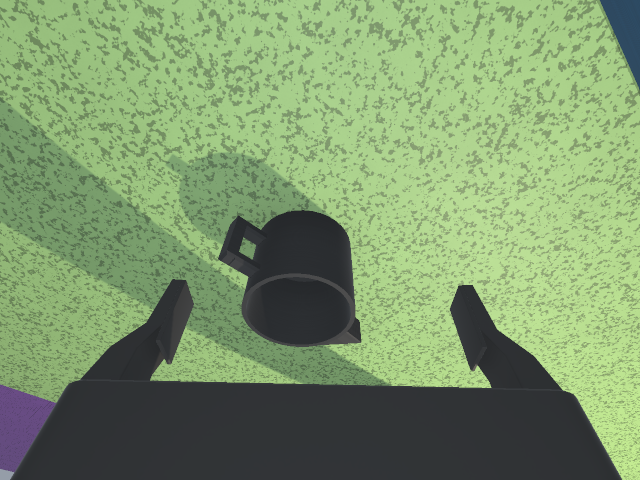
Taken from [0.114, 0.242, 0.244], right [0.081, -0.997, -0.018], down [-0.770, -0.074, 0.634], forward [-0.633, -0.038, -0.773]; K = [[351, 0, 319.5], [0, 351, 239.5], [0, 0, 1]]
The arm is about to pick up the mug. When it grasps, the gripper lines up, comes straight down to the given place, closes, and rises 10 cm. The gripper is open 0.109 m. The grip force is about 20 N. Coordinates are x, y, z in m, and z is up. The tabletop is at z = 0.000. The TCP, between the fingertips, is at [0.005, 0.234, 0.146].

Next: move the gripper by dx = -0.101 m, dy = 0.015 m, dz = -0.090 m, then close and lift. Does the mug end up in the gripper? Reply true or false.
true

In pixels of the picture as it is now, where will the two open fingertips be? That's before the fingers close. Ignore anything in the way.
[224, 292] and [361, 294]

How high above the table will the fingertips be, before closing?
0.056 m

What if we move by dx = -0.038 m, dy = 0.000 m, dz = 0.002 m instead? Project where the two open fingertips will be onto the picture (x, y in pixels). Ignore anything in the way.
[201, 349] and [429, 354]

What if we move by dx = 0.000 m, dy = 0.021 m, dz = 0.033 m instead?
[100, 360] and [420, 366]

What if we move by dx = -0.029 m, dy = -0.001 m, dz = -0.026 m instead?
[215, 292] and [423, 296]

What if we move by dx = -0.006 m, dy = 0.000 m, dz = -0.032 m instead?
[212, 251] and [431, 255]

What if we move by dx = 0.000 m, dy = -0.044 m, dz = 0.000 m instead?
[295, 299] and [555, 304]

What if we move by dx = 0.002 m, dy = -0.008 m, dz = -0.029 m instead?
[224, 244] and [453, 249]

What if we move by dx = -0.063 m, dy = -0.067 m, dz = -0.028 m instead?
[333, 335] and [516, 339]

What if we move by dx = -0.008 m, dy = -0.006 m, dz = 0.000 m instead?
[208, 306] and [461, 311]
